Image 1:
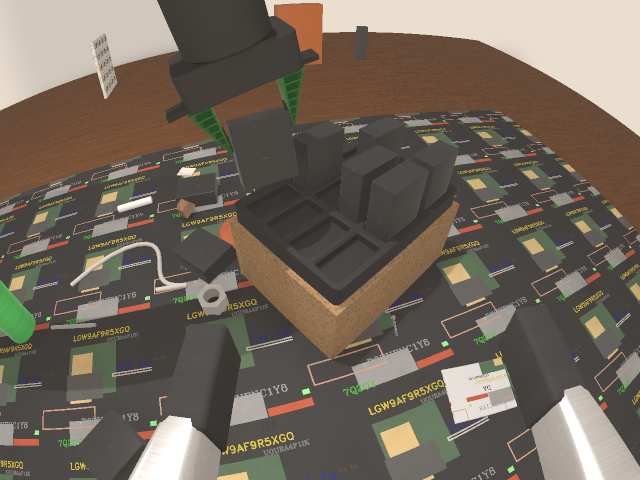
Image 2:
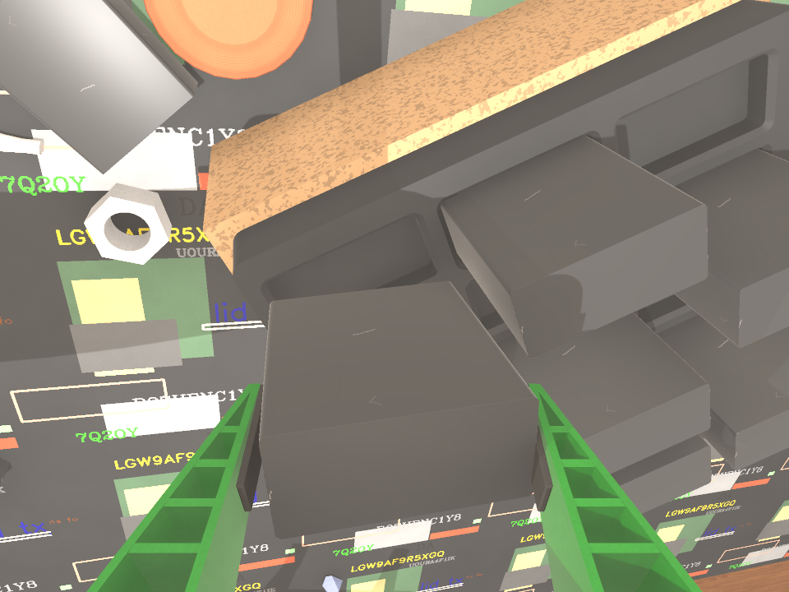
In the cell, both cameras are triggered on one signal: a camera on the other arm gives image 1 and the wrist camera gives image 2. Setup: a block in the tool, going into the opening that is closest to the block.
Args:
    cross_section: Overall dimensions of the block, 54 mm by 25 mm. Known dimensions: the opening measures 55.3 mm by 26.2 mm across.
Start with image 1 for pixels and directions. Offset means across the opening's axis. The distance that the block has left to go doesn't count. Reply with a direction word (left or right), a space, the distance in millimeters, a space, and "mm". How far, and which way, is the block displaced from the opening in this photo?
left 1.9 mm
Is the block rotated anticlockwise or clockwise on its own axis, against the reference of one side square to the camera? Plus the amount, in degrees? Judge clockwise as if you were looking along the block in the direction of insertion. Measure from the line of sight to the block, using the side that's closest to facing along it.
10.9 degrees anticlockwise
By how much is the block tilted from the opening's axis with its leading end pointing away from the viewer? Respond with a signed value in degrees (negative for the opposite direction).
-9.5
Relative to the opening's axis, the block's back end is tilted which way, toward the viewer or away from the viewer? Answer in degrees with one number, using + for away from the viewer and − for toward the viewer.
+9.5
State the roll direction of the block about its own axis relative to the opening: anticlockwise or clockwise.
Clockwise
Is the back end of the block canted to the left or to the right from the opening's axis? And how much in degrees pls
5.8 degrees left
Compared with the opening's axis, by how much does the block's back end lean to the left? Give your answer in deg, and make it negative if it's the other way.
+5.8
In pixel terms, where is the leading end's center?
[269, 178]
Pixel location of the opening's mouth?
[273, 199]
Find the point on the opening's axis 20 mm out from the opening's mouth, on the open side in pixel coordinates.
[271, 183]
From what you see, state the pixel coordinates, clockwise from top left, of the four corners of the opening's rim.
[244, 205], [285, 182], [301, 193], [259, 217]
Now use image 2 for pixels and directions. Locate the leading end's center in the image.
[365, 328]
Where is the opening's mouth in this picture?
[356, 281]
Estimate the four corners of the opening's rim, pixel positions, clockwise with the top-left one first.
[264, 286], [417, 216], [440, 276], [299, 341]
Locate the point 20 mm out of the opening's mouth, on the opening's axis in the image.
[367, 314]
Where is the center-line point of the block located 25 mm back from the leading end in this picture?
[377, 369]
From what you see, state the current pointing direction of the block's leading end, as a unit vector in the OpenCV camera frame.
[-0.17, -0.38, 0.91]
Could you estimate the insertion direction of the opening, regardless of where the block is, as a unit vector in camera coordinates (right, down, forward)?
[-0.24, -0.53, 0.81]
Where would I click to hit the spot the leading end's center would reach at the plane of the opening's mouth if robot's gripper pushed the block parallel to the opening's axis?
[350, 282]
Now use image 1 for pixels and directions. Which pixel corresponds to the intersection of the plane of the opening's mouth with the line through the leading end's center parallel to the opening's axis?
[271, 199]
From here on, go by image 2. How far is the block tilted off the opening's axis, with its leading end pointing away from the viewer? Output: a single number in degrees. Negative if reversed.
+11.1
